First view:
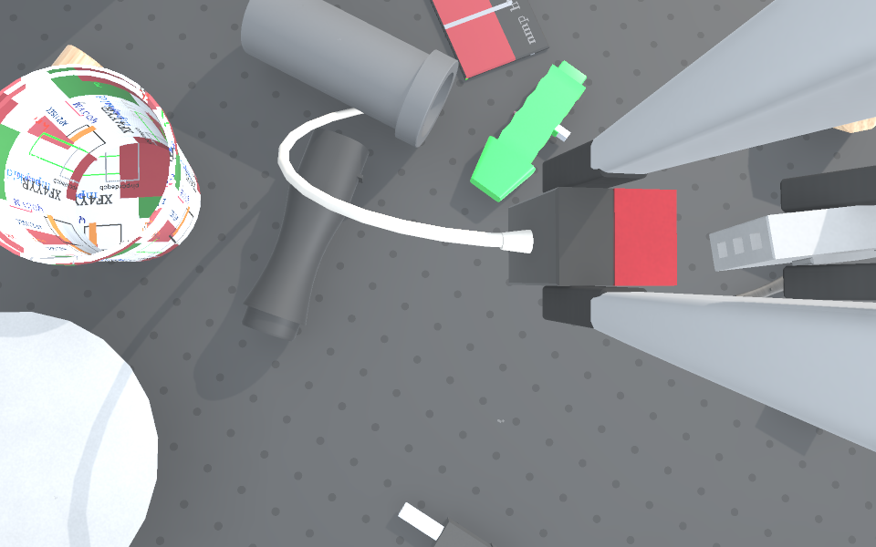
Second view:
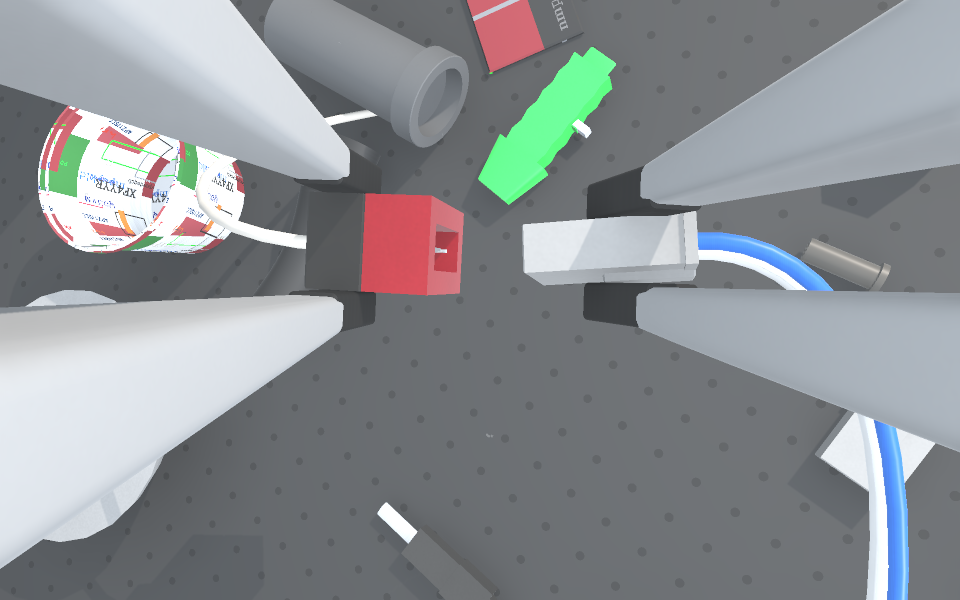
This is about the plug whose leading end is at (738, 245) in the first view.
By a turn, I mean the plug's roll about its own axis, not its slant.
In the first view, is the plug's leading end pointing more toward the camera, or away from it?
Toward
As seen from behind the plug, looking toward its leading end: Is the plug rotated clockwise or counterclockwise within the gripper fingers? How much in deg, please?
Clockwise, 5 deg
